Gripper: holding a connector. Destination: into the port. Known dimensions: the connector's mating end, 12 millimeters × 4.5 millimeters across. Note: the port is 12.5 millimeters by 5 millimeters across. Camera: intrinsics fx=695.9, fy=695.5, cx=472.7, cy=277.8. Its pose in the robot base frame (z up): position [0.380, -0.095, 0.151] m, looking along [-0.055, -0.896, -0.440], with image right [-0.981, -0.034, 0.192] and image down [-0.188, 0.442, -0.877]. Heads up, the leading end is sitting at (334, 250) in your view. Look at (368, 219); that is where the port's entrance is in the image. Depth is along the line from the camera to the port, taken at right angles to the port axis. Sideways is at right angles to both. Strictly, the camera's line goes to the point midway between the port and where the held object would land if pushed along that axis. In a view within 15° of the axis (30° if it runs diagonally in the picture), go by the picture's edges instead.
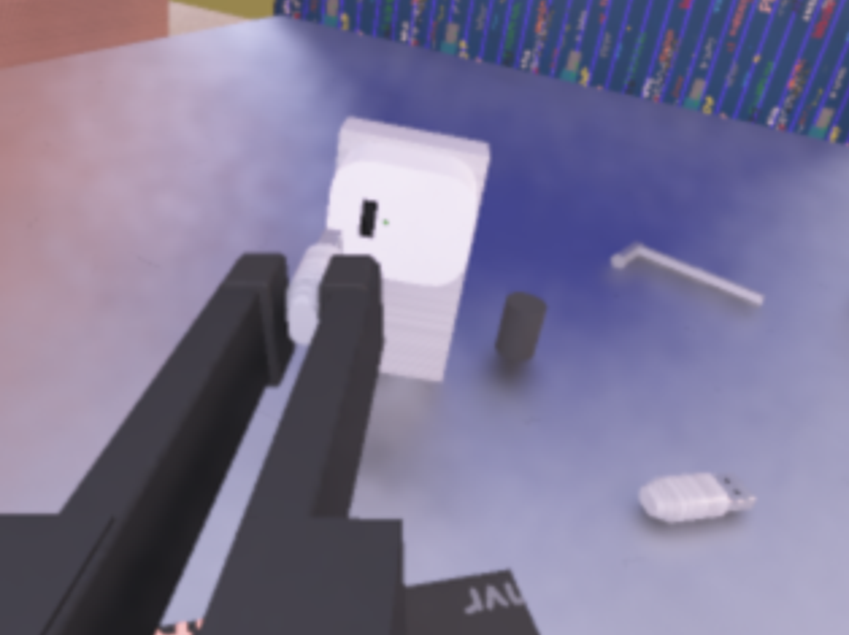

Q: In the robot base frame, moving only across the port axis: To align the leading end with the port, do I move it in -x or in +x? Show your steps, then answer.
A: Move right ≈ 5.4 mm, along [-0.98, -0.04, -0.21]
Move away from the camera ≈ 2.1 mm, along [0.21, 0.01, -0.98]
x: 5.4 × -0.98 + 2.1 × 0.21 = -4.9 mm
So: -x
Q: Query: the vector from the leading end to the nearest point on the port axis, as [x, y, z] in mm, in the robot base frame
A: [-4.8, -0.2, -3.2]
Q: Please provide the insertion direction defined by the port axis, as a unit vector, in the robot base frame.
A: [0.04, -1.00, 0.00]
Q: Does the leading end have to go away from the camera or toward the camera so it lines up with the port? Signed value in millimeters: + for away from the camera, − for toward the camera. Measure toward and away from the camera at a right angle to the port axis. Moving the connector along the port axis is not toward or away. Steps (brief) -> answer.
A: Leading end at (334, 250), port at (368, 219)
Gap along the axis ≈ 31.6 mm
Pushed straight in, it lands at (353, 206)
Its miss has a component of 6.4 px toward the camera
Scale that way ≈ 3.08 px/mm
Offset = 6.4 / 3.08 = 2.1 mm
So: 2.1
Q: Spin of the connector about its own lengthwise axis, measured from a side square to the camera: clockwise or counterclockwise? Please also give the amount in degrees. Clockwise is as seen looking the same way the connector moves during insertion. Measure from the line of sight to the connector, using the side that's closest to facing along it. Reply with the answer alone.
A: 24° counterclockwise
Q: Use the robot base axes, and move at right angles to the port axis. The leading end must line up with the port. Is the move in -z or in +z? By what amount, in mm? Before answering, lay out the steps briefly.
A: Move right ≈ 5.4 mm, along [-0.98, -0.04, -0.21]
Move away from the camera ≈ 2.1 mm, along [0.21, 0.01, -0.98]
z: 5.4 × -0.21 + 2.1 × -0.98 = -3.2 mm
So: 3.2 mm -z
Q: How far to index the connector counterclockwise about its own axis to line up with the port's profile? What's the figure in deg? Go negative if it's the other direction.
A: -10
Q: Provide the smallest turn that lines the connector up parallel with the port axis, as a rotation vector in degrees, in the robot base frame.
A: [0, 0, 0]
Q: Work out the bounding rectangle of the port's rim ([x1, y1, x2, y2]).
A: [357, 198, 379, 239]
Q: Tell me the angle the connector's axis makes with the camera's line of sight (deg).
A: 27
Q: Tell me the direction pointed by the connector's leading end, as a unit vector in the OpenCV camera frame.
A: [0.00, -0.45, 0.89]
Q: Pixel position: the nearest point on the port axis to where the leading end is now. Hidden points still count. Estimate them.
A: (352, 264)
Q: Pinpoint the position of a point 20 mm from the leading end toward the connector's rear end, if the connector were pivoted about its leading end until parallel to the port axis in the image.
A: (319, 285)
